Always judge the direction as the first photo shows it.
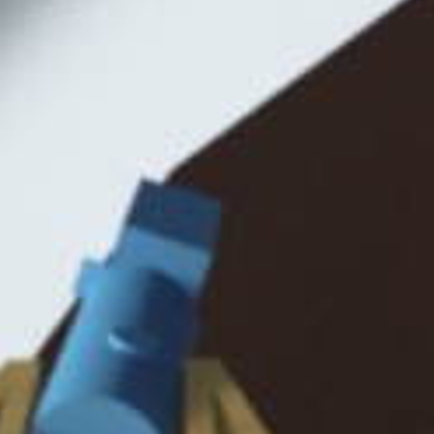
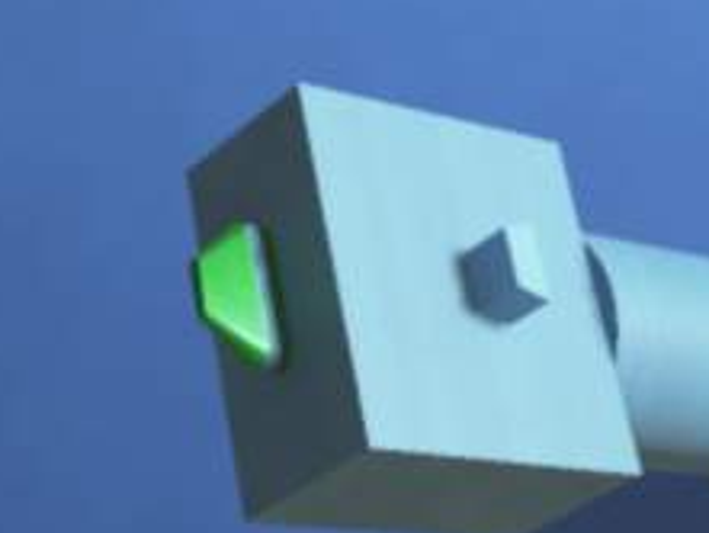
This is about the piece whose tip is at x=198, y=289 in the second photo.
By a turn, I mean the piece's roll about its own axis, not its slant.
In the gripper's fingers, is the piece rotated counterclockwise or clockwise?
Clockwise

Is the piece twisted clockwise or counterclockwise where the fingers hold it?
Clockwise
